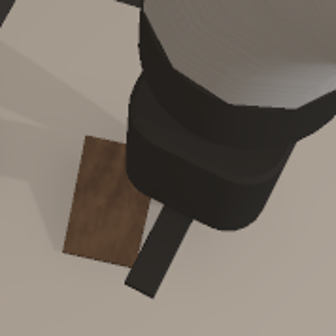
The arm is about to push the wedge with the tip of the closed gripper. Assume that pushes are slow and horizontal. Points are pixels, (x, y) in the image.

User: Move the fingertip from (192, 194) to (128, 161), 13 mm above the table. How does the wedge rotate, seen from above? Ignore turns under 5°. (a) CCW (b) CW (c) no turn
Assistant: a
